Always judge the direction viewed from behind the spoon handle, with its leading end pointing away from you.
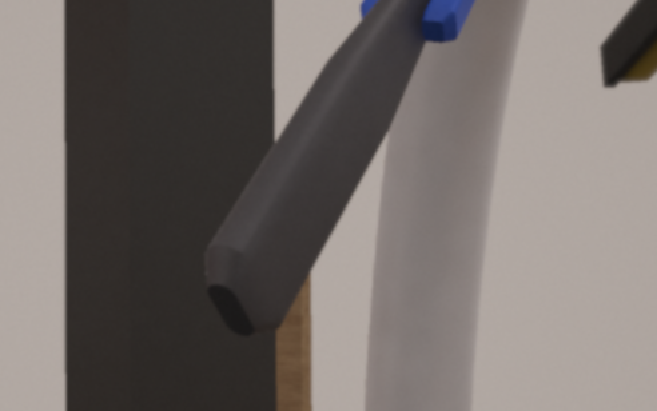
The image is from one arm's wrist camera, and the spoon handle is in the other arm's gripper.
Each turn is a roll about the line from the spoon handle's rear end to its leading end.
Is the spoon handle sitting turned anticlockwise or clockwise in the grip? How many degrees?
Clockwise, 15 degrees
